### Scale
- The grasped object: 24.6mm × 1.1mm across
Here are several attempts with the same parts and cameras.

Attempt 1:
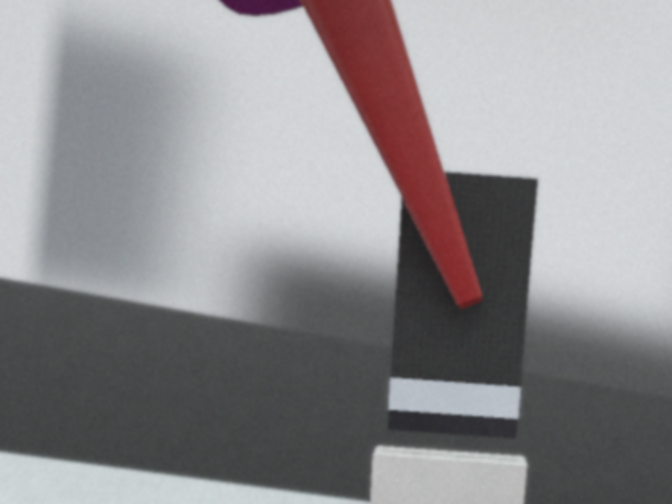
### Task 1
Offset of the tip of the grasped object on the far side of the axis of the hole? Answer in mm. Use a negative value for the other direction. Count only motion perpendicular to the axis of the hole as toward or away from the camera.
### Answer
0
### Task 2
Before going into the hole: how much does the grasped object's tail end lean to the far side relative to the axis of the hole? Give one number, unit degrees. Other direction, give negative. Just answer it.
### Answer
0
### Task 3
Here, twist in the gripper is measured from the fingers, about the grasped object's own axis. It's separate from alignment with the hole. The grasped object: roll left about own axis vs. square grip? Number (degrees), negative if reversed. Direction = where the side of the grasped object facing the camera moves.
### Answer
0
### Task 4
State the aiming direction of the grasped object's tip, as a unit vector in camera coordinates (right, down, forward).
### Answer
[-0.07, 0.98, 0.18]
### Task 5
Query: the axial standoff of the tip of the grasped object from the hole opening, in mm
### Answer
4

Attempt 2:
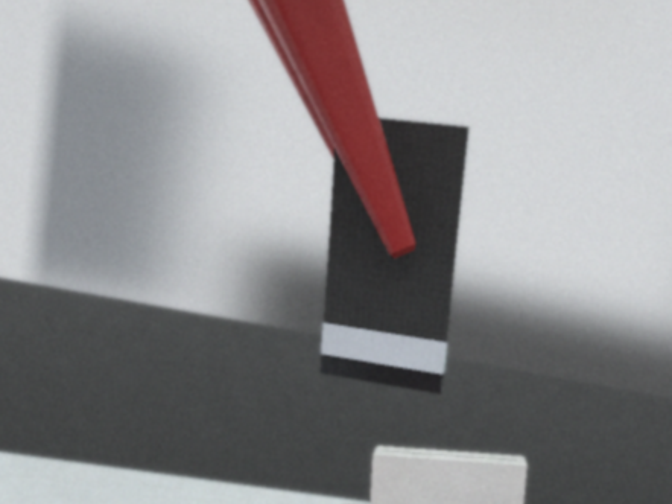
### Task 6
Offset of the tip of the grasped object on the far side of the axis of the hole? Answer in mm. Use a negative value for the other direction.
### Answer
4
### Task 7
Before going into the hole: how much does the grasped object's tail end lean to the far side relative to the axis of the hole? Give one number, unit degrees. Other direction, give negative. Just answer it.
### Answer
-6
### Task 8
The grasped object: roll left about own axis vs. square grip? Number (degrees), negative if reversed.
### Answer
25
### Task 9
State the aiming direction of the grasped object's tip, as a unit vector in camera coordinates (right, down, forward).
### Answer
[-0.11, 0.96, 0.27]
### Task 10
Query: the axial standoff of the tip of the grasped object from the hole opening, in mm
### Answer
12
